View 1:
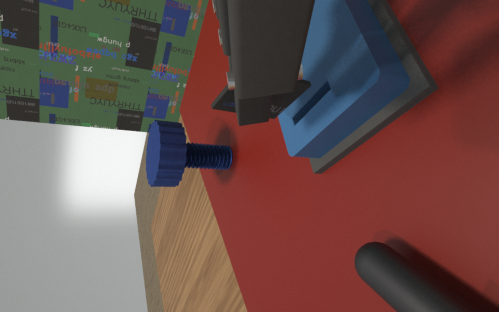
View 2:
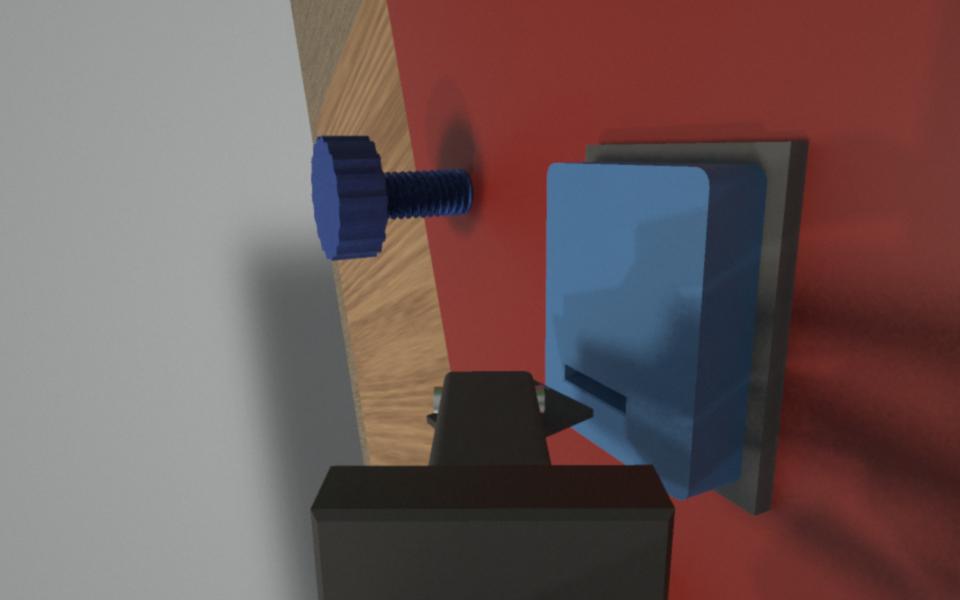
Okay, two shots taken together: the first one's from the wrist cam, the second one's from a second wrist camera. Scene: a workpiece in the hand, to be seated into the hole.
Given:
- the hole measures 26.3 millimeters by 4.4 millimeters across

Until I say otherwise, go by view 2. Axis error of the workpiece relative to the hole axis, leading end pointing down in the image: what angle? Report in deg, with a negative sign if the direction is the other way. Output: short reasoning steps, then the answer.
Leading end at [560, 395]
10 mm back along its center line: [529, 408]
If it were straight, that would be at [526, 403]
The difference has a component of 5.2 px down in the image
At about 4.18 px/mm, that's 5.2 / 4.18 = 1.2 mm
Its rear end leans asin(1.2 / 10) = 7° that way, so its leading end points up in the image
Final answer: -7

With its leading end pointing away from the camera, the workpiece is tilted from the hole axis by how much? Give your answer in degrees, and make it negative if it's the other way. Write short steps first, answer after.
If it were straight, the workpiece would be seen about 59° from end-on
It's seen about 55° from end-on
Its rear end leans 59 - 55 = 4° closer to the camera, so its leading end points farther from the camera
Final answer: 4

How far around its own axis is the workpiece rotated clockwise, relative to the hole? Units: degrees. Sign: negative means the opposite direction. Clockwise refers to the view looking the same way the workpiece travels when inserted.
1
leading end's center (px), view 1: [291, 101]
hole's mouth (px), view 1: [309, 104]
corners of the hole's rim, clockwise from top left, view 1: [326, 80], [329, 88], [293, 125], [291, 117]
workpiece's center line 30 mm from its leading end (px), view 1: [231, 88]
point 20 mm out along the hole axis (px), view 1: [269, 97]
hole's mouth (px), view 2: [591, 387]
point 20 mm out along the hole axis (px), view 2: [524, 402]
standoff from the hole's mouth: 9.7 mm
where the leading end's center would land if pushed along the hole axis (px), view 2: [592, 388]
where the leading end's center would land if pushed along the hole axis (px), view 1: [309, 104]
